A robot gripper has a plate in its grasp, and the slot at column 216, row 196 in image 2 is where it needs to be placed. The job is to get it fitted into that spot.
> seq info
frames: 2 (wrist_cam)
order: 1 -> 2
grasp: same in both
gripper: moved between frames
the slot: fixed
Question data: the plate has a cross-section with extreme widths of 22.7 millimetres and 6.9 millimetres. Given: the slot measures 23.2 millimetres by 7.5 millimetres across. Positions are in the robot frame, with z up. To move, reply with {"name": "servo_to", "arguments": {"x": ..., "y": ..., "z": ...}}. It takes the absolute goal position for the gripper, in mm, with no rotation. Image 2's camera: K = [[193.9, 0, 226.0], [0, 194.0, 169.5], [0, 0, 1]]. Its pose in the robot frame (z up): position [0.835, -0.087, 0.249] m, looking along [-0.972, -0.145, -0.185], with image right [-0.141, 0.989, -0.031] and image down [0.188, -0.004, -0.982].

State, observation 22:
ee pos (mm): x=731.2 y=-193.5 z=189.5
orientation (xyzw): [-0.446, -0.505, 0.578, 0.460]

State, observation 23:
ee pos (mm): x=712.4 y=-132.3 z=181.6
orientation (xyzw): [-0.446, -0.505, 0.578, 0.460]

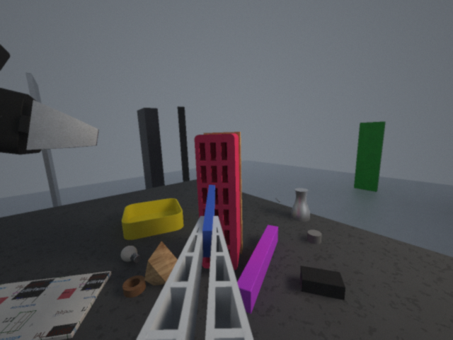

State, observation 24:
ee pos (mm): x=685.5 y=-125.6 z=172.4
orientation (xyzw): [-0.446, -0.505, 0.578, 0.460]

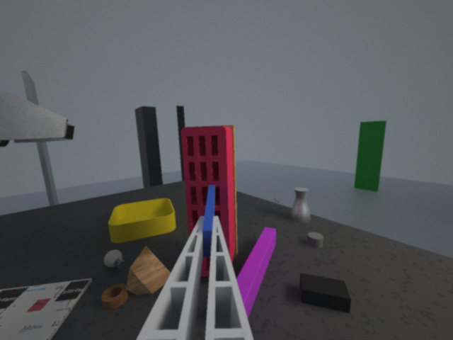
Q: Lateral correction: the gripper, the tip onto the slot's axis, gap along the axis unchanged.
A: {"name": "servo_to", "arguments": {"x": 685.5, "y": -121.2, "z": 168.3}}
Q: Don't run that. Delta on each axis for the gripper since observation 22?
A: x=-45.7 y=67.9 z=-17.1
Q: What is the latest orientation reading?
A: [-0.446, -0.505, 0.578, 0.460]
